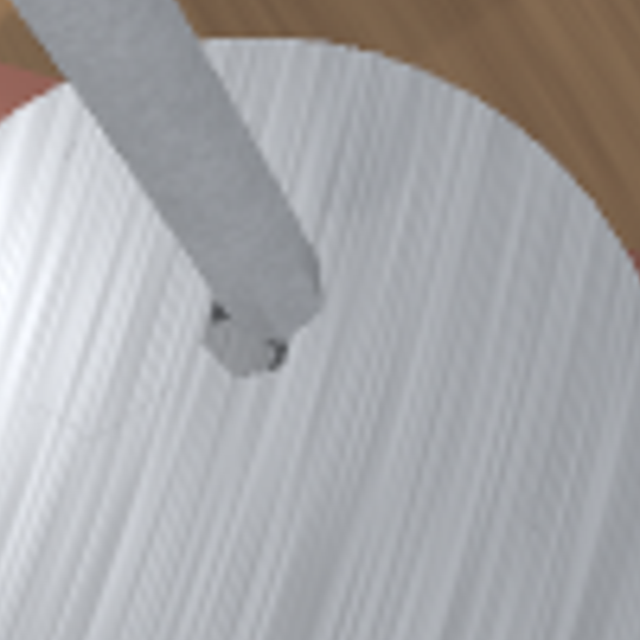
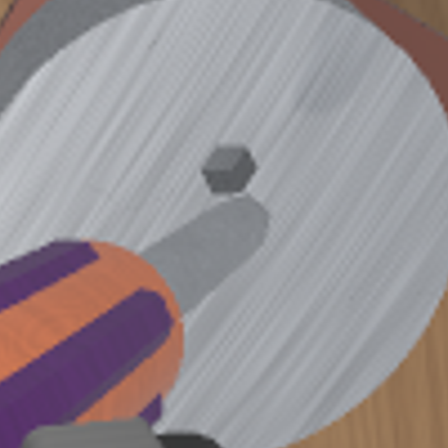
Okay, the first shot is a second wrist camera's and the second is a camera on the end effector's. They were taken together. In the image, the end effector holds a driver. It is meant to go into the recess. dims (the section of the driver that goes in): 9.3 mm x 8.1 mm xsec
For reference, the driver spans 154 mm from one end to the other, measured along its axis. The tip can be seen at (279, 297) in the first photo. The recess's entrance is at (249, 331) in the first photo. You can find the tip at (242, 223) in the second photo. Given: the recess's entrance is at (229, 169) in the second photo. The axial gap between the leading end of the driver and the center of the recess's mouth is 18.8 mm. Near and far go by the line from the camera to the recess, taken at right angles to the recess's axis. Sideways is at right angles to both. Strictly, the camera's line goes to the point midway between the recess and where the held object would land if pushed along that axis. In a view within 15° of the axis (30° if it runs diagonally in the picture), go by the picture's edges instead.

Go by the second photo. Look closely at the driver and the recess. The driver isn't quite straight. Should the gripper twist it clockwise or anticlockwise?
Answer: clockwise

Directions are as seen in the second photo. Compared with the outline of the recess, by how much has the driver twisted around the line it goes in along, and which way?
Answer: Anticlockwise, 23°.

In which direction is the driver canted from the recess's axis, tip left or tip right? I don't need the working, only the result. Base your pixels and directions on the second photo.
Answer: Right

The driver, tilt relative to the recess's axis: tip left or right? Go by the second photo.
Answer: Right

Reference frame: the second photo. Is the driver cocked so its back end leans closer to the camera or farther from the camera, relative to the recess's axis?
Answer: Closer

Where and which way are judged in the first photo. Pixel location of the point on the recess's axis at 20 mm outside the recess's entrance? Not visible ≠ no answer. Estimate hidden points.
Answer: (286, 270)

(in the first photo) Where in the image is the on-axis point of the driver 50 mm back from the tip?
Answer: (102, 11)

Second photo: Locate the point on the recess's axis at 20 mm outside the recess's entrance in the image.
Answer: (251, 214)

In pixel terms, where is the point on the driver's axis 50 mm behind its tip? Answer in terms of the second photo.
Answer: (166, 280)

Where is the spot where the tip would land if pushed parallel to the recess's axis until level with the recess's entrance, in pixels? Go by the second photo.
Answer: (222, 180)

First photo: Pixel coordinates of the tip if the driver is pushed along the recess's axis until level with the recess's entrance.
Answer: (244, 352)
